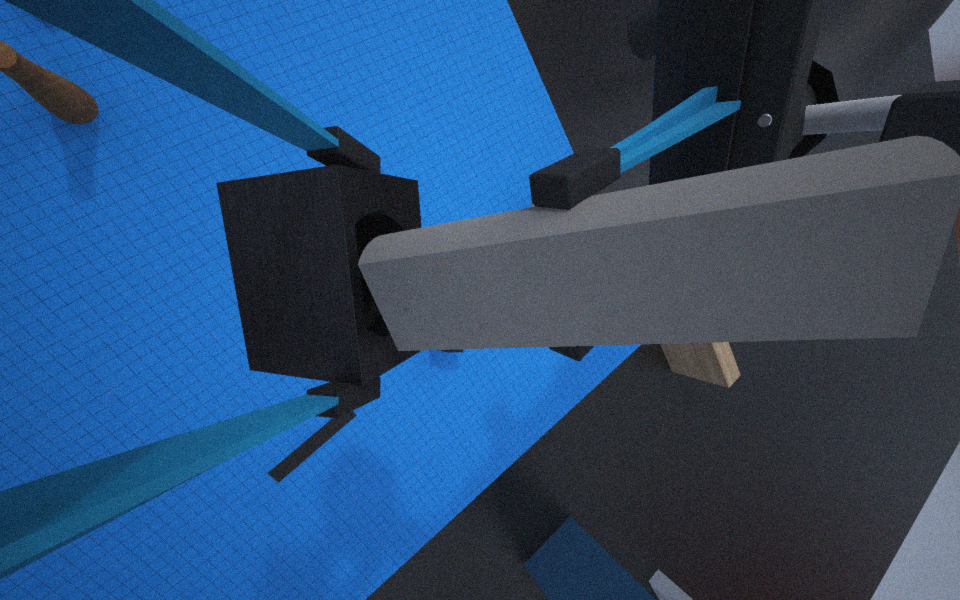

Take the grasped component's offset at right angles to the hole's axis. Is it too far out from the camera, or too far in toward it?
Too far in toward the camera, 2 mm.

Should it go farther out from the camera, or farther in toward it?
Farther out from the camera, 2 mm.

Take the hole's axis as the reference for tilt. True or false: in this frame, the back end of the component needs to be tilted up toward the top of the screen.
False

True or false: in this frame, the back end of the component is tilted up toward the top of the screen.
True

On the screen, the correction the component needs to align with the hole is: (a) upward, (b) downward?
(a) upward

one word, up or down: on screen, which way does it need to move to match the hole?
up

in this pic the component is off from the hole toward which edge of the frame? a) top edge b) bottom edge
b

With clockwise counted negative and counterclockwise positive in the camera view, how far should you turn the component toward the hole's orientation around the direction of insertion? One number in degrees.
-20.2°

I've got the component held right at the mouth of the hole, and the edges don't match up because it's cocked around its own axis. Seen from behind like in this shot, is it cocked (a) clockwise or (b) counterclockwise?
b

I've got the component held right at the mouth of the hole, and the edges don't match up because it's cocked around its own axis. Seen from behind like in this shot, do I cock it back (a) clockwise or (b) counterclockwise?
a
